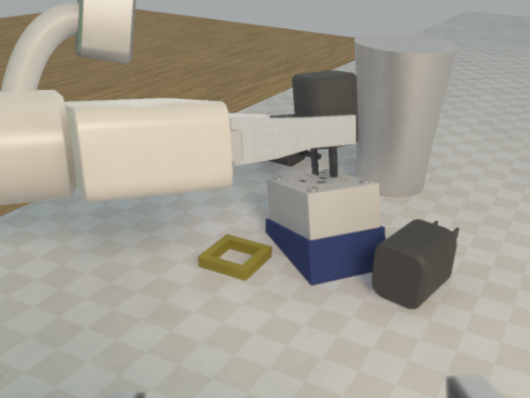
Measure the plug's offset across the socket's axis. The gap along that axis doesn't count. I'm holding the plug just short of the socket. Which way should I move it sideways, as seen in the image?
Left.
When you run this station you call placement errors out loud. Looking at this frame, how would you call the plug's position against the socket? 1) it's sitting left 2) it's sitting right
2
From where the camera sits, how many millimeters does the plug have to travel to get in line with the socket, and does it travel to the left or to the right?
7 mm, to the left
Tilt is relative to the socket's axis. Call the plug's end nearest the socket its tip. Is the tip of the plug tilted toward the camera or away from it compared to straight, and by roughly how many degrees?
Away from the camera, 6°
